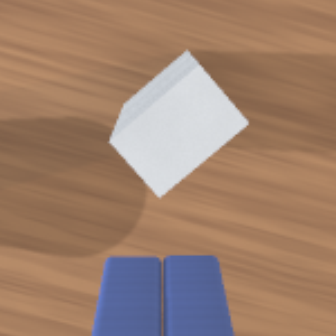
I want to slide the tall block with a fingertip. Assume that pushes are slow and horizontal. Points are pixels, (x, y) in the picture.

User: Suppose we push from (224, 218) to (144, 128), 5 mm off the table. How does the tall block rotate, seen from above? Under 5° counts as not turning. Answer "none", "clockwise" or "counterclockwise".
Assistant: clockwise
